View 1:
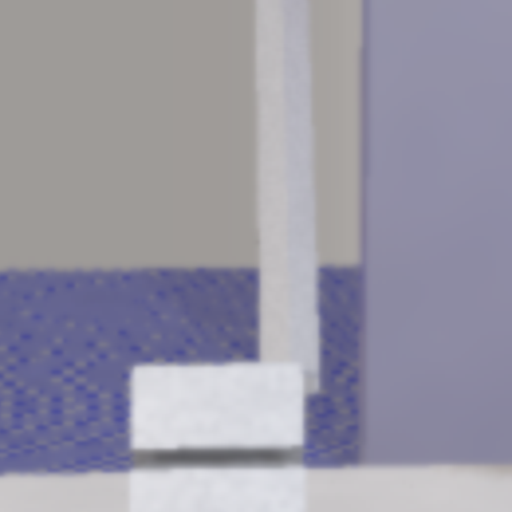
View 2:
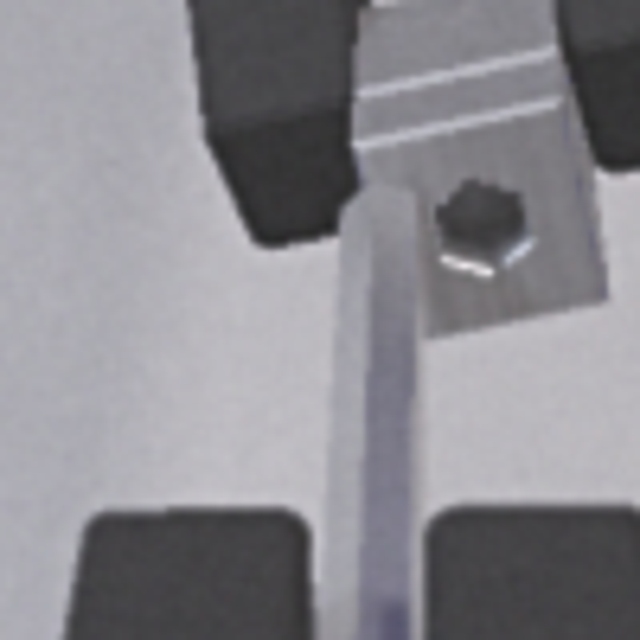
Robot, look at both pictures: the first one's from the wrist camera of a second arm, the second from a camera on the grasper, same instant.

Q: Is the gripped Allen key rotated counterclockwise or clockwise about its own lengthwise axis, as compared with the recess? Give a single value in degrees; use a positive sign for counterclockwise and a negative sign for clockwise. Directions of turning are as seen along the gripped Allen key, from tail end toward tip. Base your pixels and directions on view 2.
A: 0
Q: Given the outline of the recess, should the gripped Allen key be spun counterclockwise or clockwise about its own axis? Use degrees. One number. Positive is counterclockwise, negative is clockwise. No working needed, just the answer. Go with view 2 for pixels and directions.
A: 0
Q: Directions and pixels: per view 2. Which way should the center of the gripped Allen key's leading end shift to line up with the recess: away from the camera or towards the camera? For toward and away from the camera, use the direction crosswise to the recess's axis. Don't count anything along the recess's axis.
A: away
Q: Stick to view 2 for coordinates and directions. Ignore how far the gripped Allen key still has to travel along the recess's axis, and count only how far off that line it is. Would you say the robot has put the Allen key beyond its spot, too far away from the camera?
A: No
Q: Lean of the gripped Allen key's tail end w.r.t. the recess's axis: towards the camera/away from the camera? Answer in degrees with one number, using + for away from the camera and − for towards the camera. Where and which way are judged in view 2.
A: 0
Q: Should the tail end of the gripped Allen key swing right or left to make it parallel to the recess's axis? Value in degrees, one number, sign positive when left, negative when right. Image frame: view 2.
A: 0
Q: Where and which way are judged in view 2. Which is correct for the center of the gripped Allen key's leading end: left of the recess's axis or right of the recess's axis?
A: left
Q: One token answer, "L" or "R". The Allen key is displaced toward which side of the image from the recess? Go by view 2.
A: L
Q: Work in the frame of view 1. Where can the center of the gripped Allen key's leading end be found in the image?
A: [290, 386]
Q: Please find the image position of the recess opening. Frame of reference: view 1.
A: [219, 404]
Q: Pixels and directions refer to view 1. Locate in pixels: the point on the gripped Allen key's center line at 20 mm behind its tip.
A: [285, 159]
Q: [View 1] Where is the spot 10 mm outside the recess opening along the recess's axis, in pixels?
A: [219, 287]
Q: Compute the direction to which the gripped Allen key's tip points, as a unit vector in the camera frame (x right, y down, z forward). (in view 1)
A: [0.03, 0.81, -0.58]
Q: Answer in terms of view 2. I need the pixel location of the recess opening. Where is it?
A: [482, 226]
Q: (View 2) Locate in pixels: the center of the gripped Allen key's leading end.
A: [384, 218]
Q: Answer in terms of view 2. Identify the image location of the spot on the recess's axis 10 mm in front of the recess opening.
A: [484, 299]
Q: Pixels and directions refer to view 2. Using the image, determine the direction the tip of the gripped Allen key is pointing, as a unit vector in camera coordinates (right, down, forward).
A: [-0.04, -0.30, 0.95]
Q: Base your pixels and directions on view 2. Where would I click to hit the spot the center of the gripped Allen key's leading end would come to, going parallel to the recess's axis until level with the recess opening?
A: [384, 216]
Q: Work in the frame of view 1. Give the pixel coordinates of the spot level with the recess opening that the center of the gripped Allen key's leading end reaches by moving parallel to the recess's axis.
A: [290, 391]
